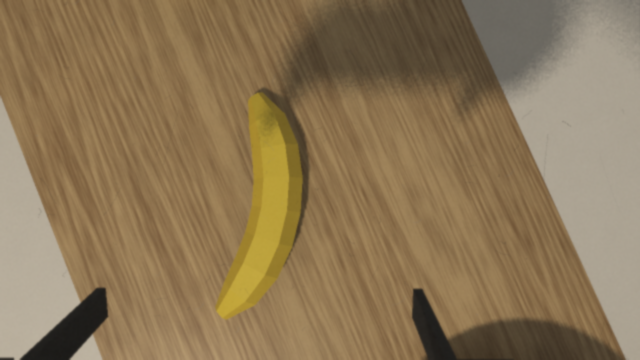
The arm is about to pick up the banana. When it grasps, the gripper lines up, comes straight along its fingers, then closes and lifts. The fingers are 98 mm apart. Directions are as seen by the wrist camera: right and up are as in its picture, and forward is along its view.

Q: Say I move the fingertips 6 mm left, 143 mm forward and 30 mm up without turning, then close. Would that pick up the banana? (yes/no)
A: yes

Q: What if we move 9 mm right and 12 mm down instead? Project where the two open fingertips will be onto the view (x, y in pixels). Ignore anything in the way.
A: (134, 339) and (438, 340)

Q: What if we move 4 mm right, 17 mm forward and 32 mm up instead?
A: (138, 201) and (413, 202)

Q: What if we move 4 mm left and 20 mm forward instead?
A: (119, 288) and (390, 289)

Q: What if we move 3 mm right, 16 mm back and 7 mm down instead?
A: (97, 338) and (433, 339)

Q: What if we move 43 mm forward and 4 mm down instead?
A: (152, 285) and (392, 285)
